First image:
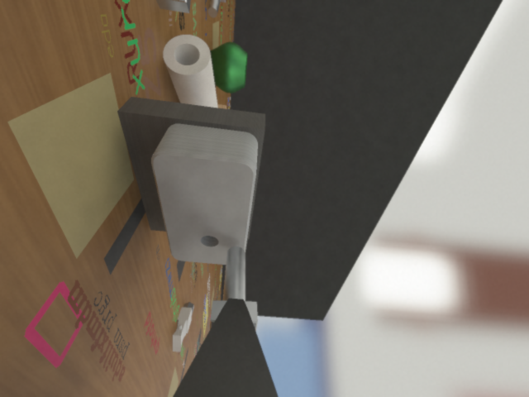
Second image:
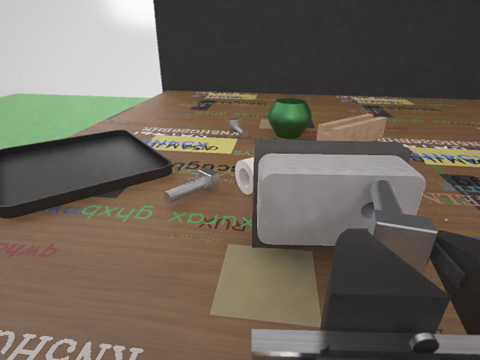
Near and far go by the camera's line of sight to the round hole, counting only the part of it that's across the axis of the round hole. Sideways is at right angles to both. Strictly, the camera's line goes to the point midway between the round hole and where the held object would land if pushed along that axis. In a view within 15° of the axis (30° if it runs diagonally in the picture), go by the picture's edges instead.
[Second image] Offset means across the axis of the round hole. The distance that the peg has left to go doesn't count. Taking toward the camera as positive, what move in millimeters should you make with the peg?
-12.3 mm
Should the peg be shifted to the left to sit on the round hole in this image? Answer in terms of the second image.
Yes
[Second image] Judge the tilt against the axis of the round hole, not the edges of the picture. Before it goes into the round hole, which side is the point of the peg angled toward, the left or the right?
It's angled toward the right.
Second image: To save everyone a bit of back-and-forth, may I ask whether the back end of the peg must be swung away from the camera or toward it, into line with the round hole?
Away
